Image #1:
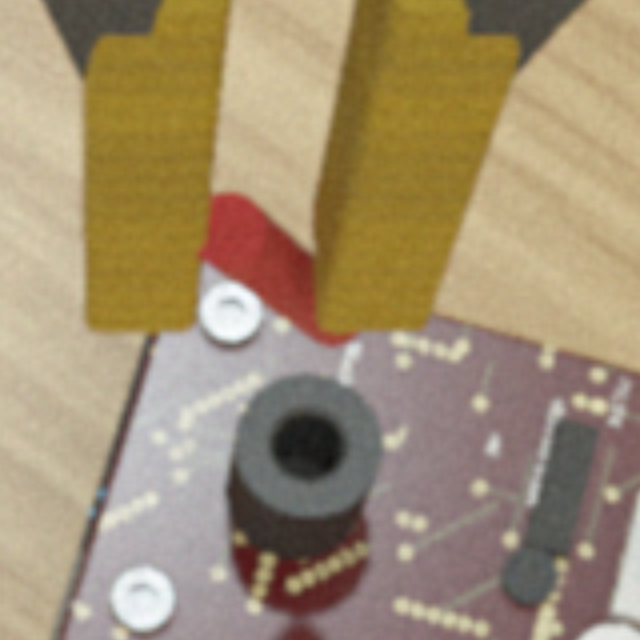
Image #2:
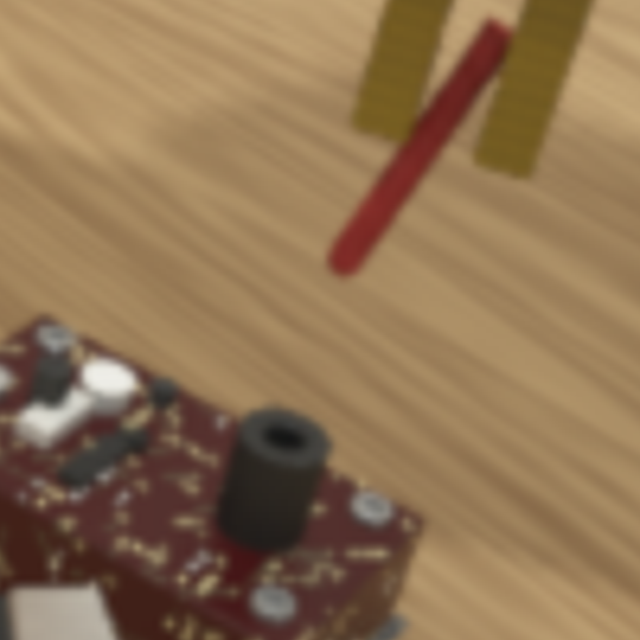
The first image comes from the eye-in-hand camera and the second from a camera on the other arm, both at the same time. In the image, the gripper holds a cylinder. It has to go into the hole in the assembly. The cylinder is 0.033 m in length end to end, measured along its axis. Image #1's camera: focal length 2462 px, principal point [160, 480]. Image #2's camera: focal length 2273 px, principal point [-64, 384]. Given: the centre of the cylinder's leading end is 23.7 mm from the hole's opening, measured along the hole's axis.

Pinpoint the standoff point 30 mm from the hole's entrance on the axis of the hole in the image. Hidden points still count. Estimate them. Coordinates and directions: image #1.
[349, 305]
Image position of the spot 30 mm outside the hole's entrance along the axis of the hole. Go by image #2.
[351, 220]
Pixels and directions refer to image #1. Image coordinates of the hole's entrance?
[308, 444]
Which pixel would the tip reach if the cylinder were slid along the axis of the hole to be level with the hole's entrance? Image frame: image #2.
[283, 441]
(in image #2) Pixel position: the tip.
[335, 273]
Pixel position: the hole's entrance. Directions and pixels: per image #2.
[285, 436]
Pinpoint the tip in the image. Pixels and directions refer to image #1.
[338, 320]
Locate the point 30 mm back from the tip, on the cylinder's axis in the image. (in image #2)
[490, 48]
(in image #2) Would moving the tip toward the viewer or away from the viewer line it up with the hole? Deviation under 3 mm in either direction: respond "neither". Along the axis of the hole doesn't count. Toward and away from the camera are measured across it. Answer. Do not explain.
neither
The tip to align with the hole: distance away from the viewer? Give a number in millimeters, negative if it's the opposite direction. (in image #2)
+1.2
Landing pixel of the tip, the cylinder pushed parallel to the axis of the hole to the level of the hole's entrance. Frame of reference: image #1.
[307, 428]
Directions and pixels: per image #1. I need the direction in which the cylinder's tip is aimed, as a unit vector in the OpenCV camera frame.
[0.25, 0.08, 0.97]
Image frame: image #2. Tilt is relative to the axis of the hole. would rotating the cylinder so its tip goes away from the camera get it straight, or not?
yes
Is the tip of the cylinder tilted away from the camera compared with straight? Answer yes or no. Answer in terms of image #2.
no
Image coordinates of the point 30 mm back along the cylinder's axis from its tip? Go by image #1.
[237, 238]
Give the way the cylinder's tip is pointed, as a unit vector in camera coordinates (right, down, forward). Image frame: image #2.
[-0.46, 0.76, 0.45]
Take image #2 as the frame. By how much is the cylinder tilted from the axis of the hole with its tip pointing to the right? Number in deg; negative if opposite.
-16
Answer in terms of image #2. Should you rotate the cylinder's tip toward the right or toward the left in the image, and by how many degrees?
Toward the right, 16°
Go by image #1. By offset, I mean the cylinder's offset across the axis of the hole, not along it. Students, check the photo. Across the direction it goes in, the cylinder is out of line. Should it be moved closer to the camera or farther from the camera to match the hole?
Closer
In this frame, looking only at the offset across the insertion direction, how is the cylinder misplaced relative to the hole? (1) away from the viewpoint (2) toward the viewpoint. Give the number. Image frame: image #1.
1
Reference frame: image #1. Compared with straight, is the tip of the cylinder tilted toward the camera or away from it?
The tip is tilted 15° away from the camera.
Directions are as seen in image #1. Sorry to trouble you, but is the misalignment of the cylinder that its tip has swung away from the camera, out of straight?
Yes
